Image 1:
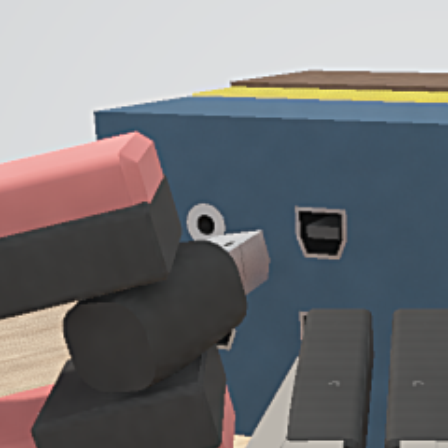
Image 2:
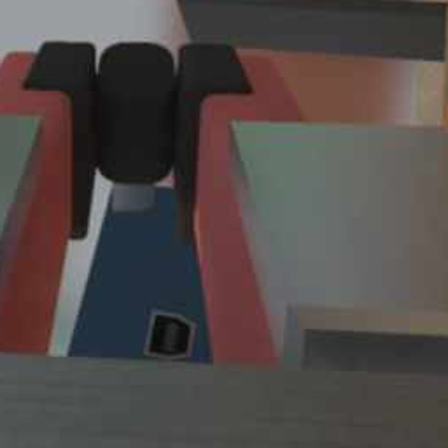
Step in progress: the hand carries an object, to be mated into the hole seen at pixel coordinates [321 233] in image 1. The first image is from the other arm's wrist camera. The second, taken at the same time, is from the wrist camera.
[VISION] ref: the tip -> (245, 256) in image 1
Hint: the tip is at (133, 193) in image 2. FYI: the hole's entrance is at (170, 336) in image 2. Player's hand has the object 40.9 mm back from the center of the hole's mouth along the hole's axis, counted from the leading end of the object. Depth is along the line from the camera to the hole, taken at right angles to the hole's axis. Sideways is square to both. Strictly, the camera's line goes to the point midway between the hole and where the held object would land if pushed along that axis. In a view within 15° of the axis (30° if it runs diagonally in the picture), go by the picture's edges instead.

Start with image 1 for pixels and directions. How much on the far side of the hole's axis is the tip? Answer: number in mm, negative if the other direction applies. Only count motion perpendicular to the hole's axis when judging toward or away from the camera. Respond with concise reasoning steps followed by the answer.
Image 1: tip at (245, 256), hole at (321, 233)
Image 2: tip at (133, 193), hole at (170, 336)
Let g be the gap along the axis, d the offset away from image 1's camera, and s the offset downward in image 1
s ≈ -1.9 mm
In image 1 it looks 11.3 mm out along the axis: 0.47 g + 0.88 d + 0.01 s = 11.3
In image 2 it looks 25.1 mm out along the axis: 0.42 g - 0.89 d + 0.16 s = 25.1
Solving: g = 41.2 mm, d = -9.1 mm
So: -9.1
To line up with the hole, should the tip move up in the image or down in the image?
Down
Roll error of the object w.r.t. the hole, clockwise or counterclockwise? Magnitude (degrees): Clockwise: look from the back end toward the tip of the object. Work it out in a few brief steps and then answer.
Across its tip, its midline runs from (238, 232) to (252, 280)
Matched to the hole, that would run from (242, 232) to (248, 280)
So it's rolled about 10° counterclockwise
So: 10 deg counterclockwise
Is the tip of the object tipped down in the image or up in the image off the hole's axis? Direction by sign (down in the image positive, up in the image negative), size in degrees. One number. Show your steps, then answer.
Tip at (245, 256)
30 mm back along its center line: (122, 338)
If it were straight, that would be at (119, 314)
The difference has a component of 23.1 px down in the image
At about 8.46 px/mm, that's 23.1 / 8.46 = 2.7 mm
Its back end leans asin(2.7 / 30) = 5° that way, so its tip points up in the image
So: -5
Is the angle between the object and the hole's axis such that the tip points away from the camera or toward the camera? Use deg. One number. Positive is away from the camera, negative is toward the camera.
-3
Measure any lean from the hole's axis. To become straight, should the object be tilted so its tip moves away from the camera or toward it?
It should be tilted so its tip moves away from the camera.
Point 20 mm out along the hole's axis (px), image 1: (270, 258)
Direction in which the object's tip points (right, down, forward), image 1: [0.33, -0.36, 0.87]
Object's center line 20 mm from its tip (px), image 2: (135, 123)
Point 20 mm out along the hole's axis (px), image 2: (164, 290)
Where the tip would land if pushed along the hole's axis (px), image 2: (150, 300)
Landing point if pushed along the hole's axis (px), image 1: (356, 205)
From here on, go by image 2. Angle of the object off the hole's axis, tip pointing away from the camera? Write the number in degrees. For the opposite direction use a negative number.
+2
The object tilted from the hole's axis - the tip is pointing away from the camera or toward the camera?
Away
